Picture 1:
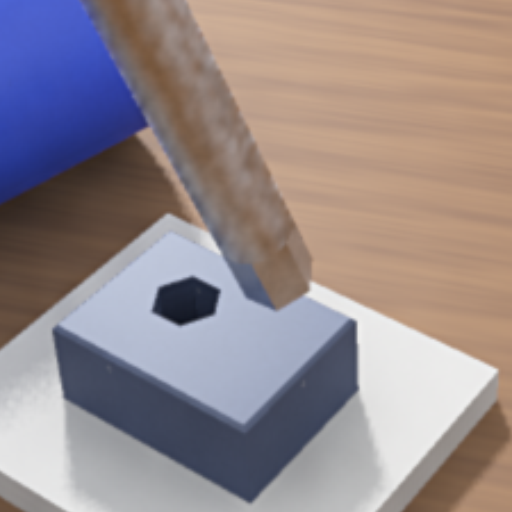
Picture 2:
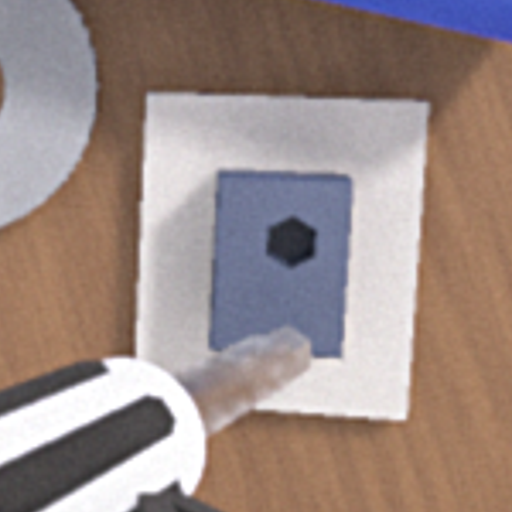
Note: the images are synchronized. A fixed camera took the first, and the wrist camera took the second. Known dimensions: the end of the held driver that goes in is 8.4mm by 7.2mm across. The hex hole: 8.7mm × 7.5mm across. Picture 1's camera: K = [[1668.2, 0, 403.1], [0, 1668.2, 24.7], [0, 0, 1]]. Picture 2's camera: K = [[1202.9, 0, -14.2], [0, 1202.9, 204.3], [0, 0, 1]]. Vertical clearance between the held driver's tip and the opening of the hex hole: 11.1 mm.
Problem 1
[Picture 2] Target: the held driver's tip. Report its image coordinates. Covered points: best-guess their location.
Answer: (287, 351)
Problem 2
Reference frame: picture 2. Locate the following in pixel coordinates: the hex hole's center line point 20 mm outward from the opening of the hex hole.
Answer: (301, 262)
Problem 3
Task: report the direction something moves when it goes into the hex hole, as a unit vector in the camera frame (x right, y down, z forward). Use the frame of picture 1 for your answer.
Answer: [0.00, 0.83, 0.55]
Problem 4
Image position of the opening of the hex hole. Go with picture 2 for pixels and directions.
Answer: (291, 242)
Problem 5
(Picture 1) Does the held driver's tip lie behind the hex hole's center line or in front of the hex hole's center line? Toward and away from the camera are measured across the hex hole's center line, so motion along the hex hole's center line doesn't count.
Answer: in front
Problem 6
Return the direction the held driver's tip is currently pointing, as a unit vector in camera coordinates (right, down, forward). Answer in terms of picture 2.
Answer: [0.50, -0.04, 0.87]
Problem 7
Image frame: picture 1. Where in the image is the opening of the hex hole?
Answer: (186, 300)
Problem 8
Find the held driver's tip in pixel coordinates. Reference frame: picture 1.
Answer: (280, 280)
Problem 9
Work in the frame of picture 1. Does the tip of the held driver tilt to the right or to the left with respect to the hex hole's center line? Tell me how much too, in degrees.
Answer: 15° right
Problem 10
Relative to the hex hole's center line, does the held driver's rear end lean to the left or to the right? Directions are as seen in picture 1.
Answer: left
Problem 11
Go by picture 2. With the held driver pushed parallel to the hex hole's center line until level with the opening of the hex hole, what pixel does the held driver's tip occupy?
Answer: (282, 336)
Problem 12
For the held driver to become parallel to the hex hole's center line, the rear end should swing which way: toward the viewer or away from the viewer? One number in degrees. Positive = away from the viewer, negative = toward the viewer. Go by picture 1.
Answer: 13
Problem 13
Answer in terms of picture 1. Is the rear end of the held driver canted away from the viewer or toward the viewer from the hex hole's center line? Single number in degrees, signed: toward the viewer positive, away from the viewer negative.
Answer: 13
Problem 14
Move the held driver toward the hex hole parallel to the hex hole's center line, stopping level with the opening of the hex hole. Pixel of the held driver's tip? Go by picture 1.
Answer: (285, 354)
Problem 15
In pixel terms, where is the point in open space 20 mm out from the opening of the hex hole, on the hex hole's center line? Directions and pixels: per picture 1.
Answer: (172, 167)
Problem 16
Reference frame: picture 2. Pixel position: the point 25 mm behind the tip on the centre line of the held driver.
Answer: (234, 380)
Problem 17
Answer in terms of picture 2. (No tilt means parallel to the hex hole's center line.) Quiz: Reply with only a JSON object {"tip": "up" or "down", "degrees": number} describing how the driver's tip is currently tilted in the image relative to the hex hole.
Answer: {"tip": "down", "degrees": 3}
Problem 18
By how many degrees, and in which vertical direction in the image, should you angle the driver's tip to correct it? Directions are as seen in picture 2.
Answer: 3° up
